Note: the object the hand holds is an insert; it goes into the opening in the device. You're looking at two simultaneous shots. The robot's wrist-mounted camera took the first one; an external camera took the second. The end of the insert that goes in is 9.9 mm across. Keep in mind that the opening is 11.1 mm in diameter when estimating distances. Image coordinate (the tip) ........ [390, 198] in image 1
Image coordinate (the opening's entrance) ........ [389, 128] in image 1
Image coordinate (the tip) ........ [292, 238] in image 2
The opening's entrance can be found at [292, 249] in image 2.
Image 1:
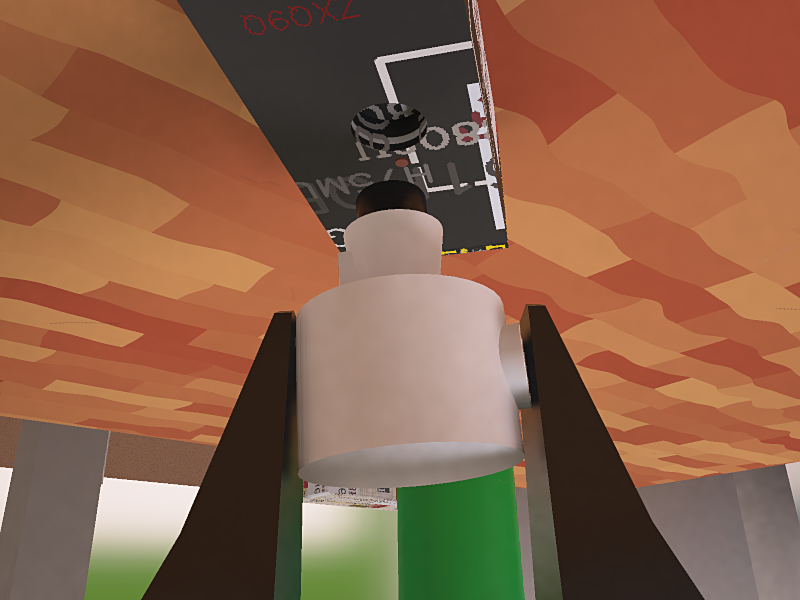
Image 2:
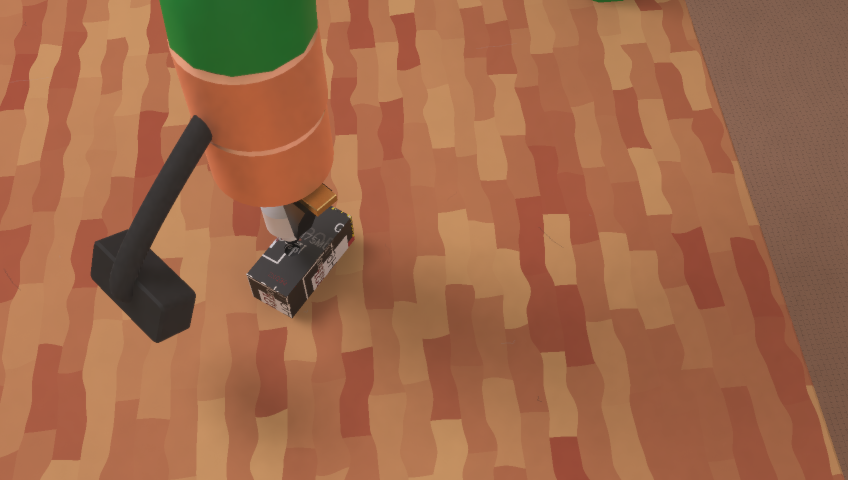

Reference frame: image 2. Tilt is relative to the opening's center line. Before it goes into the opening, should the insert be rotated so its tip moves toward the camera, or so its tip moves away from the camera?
It should be rotated so its tip moves away from the camera.

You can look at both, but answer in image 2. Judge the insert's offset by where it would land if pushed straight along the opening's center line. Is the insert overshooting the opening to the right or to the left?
right

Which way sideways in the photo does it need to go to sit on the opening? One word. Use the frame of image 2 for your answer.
left

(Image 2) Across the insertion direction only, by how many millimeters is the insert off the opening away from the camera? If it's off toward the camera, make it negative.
+1 mm

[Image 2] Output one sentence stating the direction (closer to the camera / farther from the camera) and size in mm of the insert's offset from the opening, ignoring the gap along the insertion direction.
The insert is 1 mm farther from the camera.

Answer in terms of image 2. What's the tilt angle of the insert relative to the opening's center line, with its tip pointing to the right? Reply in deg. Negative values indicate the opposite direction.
1

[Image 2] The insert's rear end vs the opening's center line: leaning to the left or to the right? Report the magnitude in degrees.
left, 1 deg
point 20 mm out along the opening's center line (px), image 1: [391, 250]
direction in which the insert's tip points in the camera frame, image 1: [-0.08, -0.91, 0.40]
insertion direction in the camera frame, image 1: [-0.02, -0.91, 0.41]
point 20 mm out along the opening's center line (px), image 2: [288, 231]
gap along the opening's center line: 11 mm
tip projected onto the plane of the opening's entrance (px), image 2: [294, 247]
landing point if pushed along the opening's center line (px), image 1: [389, 135]
